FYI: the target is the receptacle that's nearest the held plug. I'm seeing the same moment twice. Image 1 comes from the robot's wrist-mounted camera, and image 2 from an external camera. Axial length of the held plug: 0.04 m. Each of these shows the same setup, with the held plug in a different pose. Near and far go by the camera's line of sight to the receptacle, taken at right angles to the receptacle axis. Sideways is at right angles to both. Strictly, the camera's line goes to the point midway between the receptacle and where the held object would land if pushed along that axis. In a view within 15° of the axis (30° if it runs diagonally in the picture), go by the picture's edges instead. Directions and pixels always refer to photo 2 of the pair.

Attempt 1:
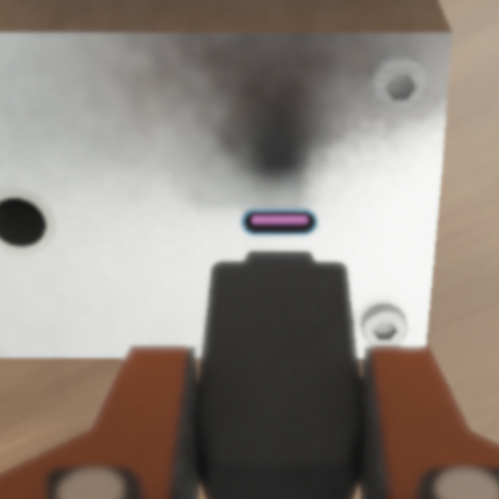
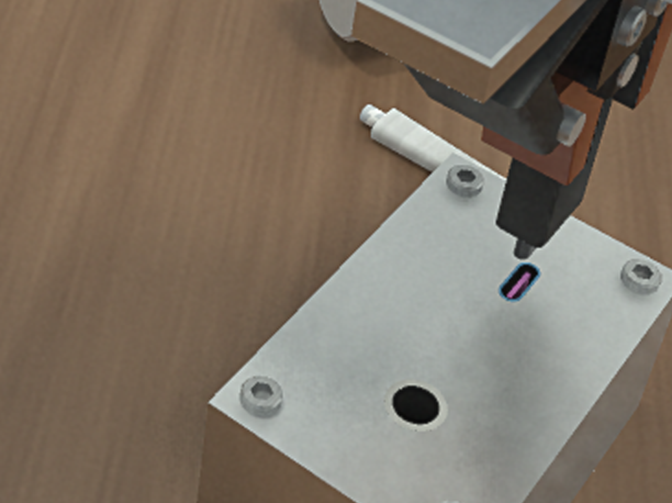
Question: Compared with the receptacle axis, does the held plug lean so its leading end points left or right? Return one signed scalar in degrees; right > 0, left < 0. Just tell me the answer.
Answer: 0
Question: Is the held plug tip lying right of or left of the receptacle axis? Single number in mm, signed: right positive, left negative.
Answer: 0.0
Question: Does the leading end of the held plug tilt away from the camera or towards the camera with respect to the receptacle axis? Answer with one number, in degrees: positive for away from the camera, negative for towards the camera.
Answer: 0
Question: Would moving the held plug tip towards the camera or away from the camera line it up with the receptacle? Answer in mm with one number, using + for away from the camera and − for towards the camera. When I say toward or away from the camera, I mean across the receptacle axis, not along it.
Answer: 0.0
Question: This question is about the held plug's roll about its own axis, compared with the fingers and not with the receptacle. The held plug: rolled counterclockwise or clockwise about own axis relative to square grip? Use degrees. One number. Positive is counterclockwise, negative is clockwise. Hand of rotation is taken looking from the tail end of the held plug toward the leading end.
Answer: 0
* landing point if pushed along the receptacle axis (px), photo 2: (519, 281)
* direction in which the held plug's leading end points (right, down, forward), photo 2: [-0.06, 0.79, 0.60]
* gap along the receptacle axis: 8.6 mm

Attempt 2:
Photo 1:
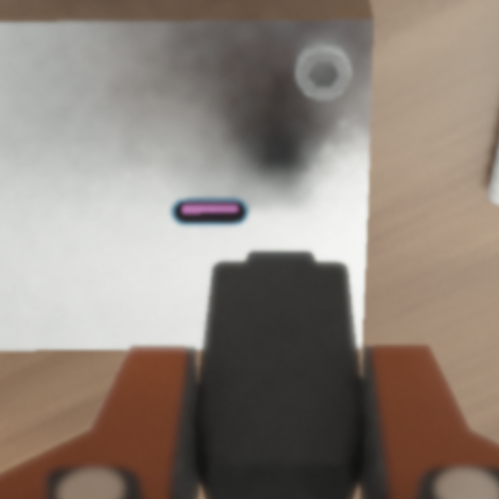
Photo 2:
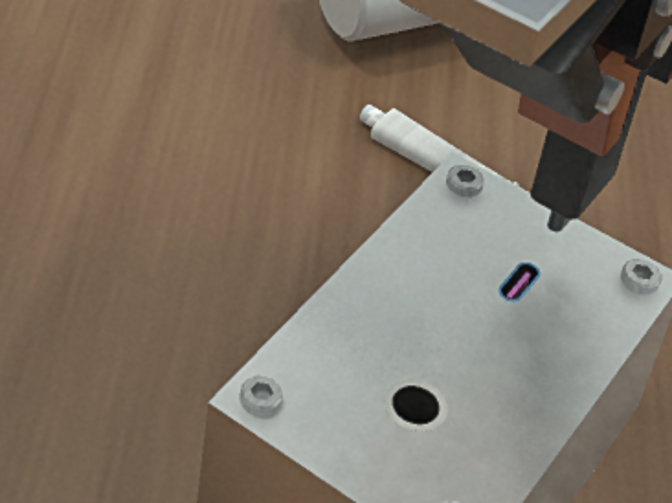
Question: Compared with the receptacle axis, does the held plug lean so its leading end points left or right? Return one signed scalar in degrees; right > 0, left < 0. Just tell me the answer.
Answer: 0
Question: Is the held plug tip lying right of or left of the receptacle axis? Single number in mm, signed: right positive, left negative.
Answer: +3.7
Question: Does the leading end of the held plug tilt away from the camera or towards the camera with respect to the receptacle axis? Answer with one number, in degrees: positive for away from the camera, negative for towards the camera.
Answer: 0
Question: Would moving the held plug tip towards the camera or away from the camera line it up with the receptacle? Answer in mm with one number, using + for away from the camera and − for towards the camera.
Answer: -7.8
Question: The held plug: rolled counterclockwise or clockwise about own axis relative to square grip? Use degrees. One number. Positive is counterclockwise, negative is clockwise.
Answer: 0
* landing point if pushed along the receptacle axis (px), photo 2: (552, 256)
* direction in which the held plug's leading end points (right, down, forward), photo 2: [-0.05, 0.79, 0.61]
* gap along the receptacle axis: 9.0 mm
